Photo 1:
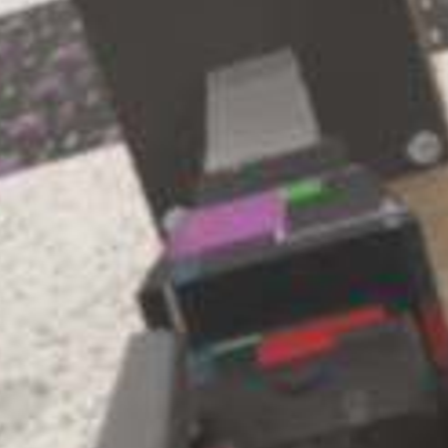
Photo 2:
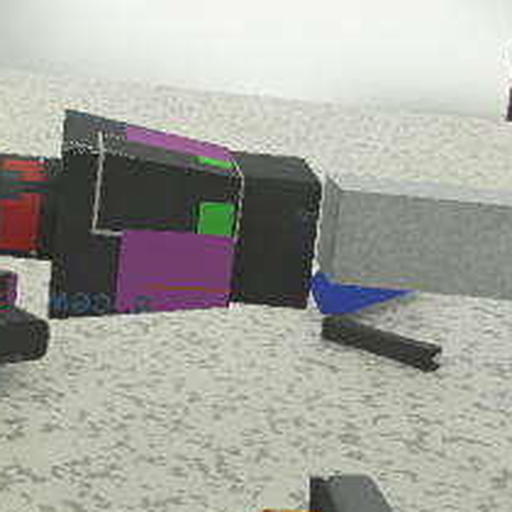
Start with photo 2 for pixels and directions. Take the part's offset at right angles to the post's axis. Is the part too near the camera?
Yes
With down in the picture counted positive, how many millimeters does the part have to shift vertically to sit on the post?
-1.3 mm
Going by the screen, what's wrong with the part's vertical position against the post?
It's low
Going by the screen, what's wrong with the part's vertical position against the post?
It's low
